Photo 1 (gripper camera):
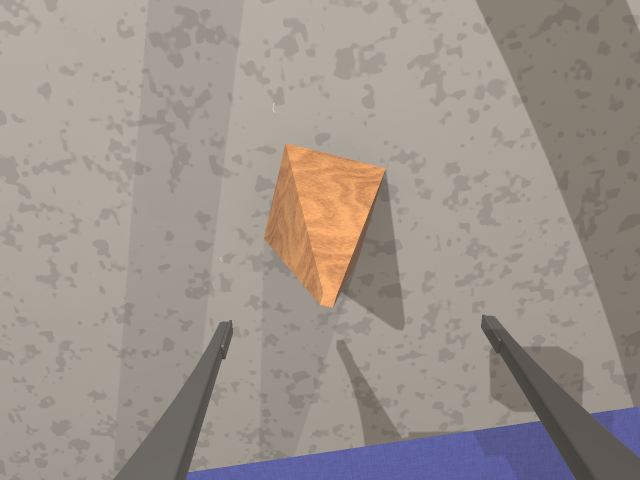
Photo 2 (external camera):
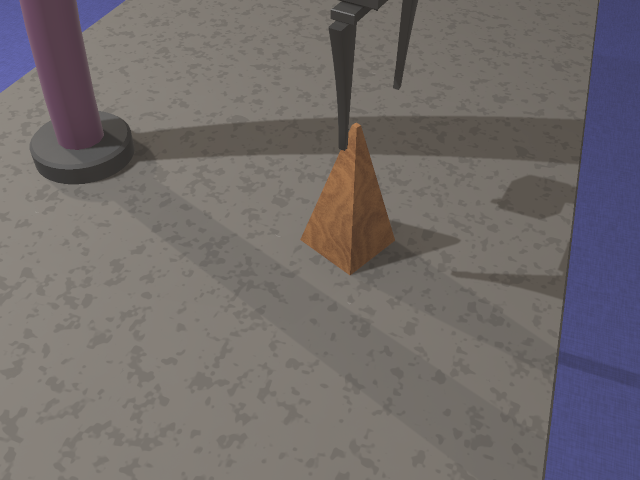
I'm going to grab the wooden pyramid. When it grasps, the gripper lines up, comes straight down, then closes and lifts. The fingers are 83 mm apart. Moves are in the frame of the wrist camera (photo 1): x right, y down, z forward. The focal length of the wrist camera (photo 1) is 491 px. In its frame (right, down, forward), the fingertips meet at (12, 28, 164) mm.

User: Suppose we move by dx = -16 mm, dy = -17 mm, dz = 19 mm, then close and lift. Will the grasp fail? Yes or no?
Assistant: No
